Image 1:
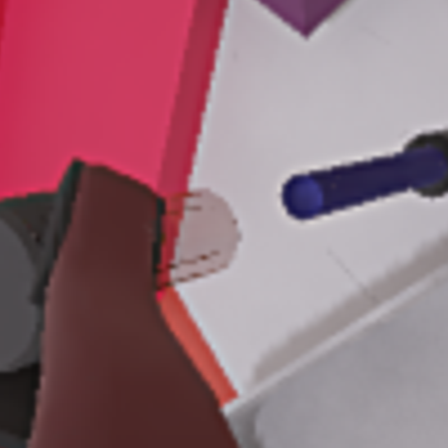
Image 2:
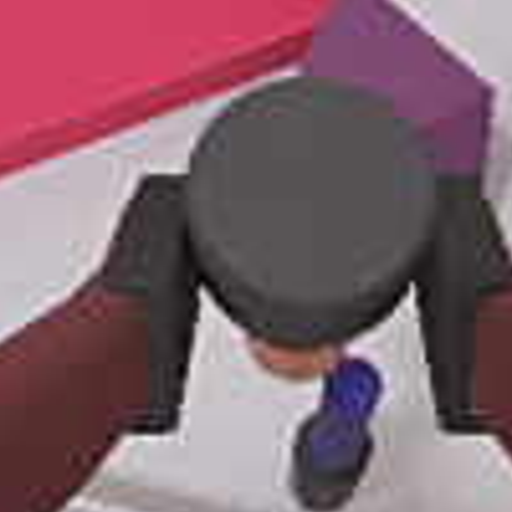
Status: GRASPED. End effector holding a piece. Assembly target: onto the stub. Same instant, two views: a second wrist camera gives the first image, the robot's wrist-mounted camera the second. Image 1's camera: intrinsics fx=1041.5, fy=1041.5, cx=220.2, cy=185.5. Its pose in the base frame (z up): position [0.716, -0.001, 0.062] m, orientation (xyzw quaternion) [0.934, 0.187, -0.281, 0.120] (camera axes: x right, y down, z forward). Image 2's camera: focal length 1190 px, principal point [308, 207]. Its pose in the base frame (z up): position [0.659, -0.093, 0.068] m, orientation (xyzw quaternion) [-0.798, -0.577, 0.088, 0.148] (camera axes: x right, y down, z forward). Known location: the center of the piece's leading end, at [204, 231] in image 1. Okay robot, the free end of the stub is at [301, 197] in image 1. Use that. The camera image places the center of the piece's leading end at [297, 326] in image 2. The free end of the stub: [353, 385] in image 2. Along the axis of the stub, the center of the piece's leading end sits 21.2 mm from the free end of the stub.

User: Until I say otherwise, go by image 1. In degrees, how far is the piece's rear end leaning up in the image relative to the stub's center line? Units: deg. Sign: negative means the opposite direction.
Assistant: 0

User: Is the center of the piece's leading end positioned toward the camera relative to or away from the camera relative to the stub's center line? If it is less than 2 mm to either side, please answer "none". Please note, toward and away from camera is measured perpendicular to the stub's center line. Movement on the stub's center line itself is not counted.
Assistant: Away

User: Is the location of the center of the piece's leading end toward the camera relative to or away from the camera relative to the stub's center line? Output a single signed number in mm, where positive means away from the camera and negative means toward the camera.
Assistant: 10

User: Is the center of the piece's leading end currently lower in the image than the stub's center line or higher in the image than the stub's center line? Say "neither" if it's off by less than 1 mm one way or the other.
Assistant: Lower

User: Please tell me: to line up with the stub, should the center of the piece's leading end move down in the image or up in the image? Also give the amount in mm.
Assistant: 2 mm up
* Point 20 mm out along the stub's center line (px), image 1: [247, 211]
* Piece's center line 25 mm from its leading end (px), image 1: [120, 253]
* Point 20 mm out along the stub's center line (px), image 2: [362, 357]
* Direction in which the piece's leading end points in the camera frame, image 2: [-0.04, 0.34, 0.94]
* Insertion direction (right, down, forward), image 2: [-0.03, 0.34, 0.94]
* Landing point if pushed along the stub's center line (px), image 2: [294, 359]
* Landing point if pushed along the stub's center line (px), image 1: [263, 216]
